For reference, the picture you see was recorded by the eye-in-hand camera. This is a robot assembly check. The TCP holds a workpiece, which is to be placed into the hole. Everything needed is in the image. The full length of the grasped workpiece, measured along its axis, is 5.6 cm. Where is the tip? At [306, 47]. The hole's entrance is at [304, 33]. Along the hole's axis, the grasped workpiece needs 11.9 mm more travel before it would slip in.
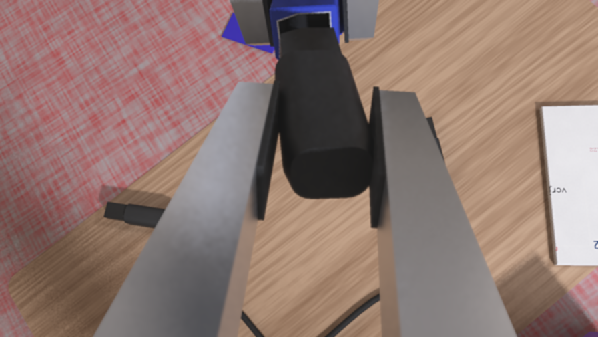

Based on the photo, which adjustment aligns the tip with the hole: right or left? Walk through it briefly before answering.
Tip at [306, 47], hole at [304, 33]
Gap along the axis ≈ 11.9 mm
Pushed straight in, it lands at [308, 29]
Its miss has a component of 2.8 px right
Scale that way ≈ 3.38 px/mm
Offset = 2.8 / 3.38 = 0.8 mm
Answer: left

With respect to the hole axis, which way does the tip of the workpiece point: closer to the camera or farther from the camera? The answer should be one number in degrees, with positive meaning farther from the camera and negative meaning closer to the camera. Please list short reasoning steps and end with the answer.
Tip at [306, 47]
50 mm back along its center line: [327, 154]
If it were straight, that would be at [291, 157]
The difference has a component of 6.6 px closer to the camera
At about 3.79 px/mm, that's 6.6 / 3.79 = 1.7 mm
Its back end leans asin(1.7 / 50) = 2° that way, so its tip points farther from the camera
Answer: 2

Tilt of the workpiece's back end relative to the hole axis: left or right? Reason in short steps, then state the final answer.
Tip at [306, 47]
50 mm back along its center line: [327, 154]
If it were straight, that would be at [291, 157]
The difference has a component of 35.6 px right
At about 4.78 px/mm, that's 35.6 / 4.78 = 7.4 mm
Its back end leans asin(7.4 / 50) = 9° that way, so its tip points left
Answer: right

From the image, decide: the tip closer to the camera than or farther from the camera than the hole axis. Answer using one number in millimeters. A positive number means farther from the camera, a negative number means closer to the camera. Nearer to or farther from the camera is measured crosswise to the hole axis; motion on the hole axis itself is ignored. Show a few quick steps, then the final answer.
Tip at [306, 47], hole at [304, 33]
Gap along the axis ≈ 11.9 mm
Pushed straight in, it lands at [308, 29]
Its miss has a component of 5.1 px closer to the camera
Scale that way ≈ 3.14 px/mm
Offset = 5.1 / 3.14 = 1.6 mm
Answer: -1.6

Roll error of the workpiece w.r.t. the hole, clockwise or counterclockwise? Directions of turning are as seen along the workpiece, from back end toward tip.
clockwise

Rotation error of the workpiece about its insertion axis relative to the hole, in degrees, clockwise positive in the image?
+7
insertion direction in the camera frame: [0.07, -0.62, 0.78]
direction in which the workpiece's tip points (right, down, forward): [-0.08, -0.61, 0.79]
